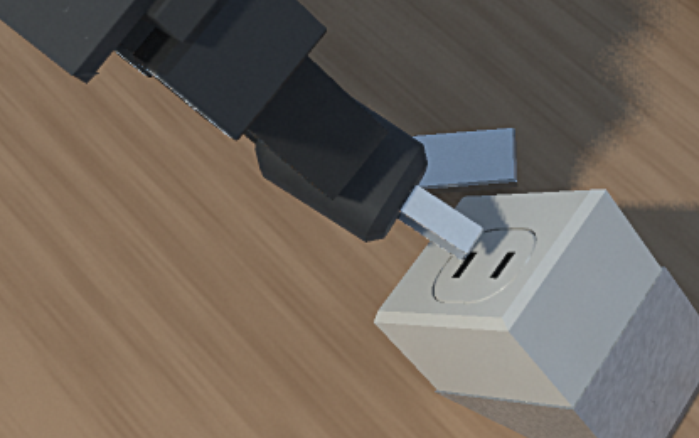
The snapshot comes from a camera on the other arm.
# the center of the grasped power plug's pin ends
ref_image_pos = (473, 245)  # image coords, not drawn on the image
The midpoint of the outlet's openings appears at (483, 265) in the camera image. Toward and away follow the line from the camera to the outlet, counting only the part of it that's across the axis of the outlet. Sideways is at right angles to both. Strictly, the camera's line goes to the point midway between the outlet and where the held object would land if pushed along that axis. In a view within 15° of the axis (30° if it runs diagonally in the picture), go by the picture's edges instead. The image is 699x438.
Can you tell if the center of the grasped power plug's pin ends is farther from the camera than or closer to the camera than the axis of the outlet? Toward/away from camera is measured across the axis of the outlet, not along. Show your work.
Leading end at (473, 245), outlet at (483, 265)
Gap along the axis ≈ 3.9 mm
Pushed straight in, it lands at (483, 258)
Its miss has a component of 5.0 px farther from the camera
Scale that way ≈ 2.17 px/mm
Offset = 5.0 / 2.17 = 2.3 mm
Final answer: Farther

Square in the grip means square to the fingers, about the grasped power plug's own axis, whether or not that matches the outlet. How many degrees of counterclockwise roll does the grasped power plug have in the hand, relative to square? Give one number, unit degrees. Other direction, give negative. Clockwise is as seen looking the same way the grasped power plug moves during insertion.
8

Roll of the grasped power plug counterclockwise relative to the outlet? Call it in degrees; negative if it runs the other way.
-16

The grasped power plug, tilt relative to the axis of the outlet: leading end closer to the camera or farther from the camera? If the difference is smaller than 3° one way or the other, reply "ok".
Closer

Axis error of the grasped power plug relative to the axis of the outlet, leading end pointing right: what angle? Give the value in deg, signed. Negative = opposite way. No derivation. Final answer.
18

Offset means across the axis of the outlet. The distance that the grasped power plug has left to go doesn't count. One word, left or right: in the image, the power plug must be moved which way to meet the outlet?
left

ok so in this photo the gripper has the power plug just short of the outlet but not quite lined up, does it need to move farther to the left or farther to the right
farther to the left

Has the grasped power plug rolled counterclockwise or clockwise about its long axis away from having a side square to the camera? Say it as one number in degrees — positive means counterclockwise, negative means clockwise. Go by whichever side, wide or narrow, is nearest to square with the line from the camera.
9

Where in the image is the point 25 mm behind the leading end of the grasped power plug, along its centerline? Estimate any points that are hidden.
(371, 179)

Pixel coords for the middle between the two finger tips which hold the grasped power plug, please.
(323, 143)

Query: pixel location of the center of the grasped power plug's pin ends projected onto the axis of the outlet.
(472, 252)
